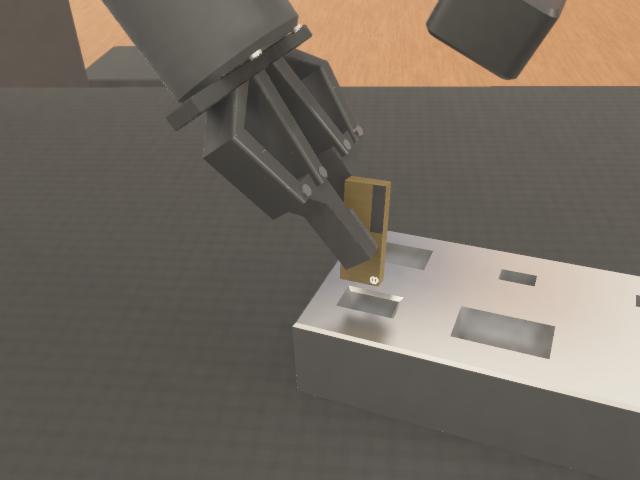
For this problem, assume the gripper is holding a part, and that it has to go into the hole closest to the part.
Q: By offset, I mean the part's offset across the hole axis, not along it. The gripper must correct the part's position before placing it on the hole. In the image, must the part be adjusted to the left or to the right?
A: To the right
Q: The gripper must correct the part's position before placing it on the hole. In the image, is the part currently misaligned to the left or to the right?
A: To the left
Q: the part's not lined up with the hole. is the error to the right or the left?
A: to the left
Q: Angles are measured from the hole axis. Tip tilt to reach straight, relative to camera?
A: 12.9° away from the camera.
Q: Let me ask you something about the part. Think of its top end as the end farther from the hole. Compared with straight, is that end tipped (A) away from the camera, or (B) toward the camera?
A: A
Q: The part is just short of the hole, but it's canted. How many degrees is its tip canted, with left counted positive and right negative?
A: +3.7°
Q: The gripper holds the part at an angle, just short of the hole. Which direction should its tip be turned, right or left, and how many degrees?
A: Right, 3.7 degrees
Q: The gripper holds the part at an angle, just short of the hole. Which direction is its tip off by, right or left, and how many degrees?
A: Left, 3.7 degrees
